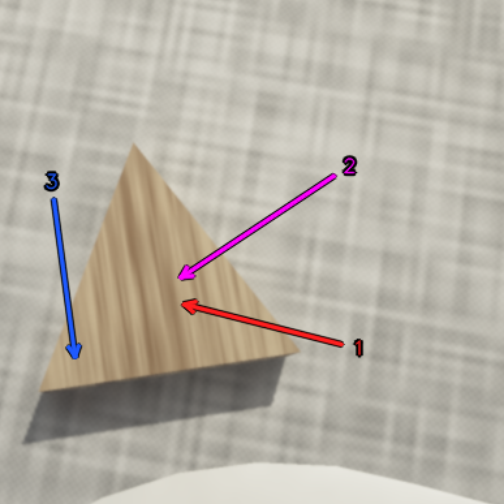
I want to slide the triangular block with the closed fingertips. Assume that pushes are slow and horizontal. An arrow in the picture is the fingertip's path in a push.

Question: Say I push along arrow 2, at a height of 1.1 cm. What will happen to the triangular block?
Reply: It slides along with almost no turn.

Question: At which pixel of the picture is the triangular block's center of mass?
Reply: (156, 296)

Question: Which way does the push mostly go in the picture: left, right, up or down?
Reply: left
